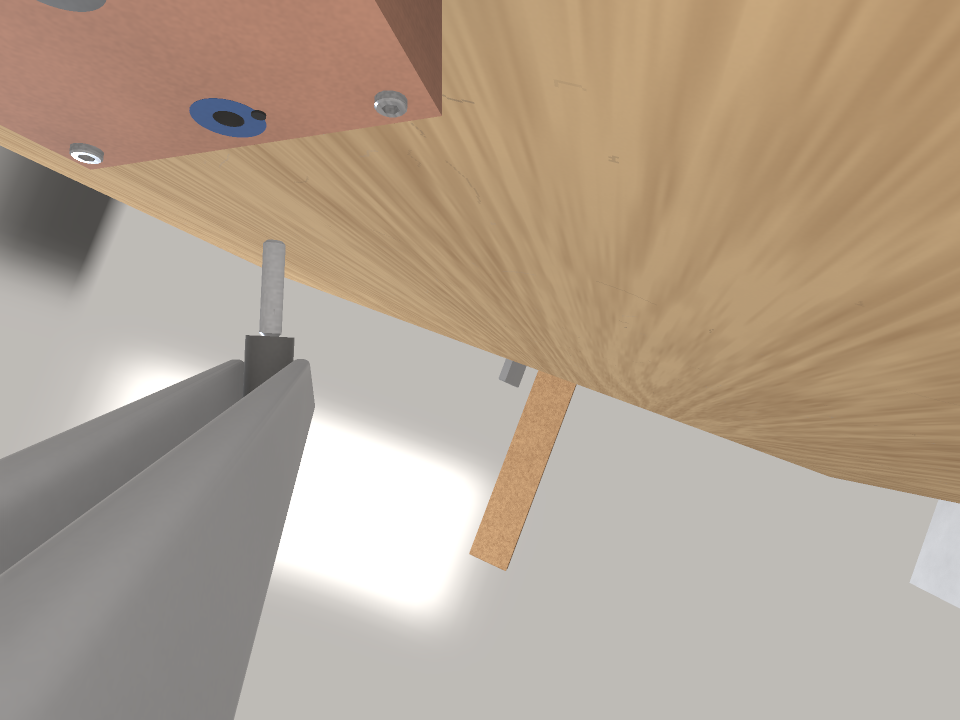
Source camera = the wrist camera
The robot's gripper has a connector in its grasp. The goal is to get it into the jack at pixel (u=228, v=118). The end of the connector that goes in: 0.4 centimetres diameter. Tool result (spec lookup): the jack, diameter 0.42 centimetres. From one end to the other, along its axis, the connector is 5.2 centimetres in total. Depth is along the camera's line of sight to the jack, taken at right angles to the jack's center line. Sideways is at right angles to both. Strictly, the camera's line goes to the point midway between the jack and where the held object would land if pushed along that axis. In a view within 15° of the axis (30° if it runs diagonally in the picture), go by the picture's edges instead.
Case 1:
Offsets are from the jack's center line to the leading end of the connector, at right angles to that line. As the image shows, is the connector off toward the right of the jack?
Yes
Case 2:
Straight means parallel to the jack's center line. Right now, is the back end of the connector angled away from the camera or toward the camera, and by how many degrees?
Away from the camera, 9 degrees
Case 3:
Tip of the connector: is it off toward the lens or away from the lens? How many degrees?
Toward the lens, 9°
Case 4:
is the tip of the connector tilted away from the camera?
no
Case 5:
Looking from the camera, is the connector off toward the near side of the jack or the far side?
Far side
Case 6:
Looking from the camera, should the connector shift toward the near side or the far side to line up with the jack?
Near side
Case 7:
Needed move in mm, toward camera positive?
26.2 mm
